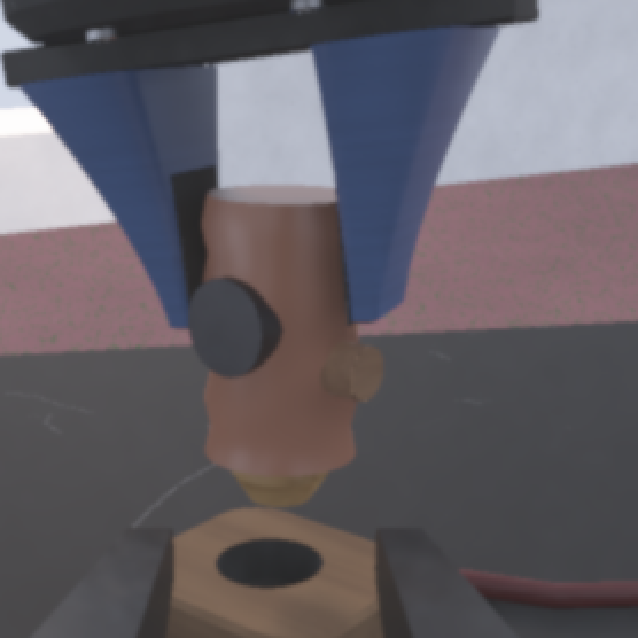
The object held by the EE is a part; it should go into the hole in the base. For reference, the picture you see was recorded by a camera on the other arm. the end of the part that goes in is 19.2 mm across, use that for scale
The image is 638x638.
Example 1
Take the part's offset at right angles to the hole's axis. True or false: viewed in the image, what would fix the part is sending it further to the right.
False
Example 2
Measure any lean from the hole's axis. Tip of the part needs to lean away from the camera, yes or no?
Yes
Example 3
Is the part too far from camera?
Yes
